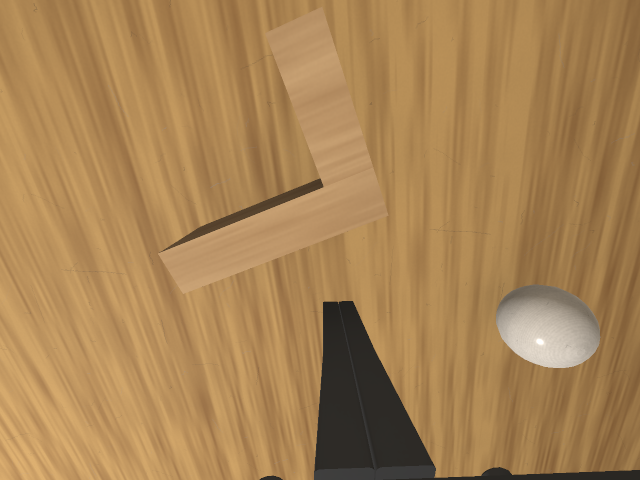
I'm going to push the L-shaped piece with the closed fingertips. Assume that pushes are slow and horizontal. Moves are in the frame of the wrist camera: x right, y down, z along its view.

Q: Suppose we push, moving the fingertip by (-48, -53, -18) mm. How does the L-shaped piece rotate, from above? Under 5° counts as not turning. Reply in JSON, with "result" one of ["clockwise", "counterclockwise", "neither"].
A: {"result": "clockwise"}

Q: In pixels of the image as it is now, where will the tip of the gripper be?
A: (212, 190)

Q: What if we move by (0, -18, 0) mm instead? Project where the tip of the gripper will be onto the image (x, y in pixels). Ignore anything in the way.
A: (337, 276)
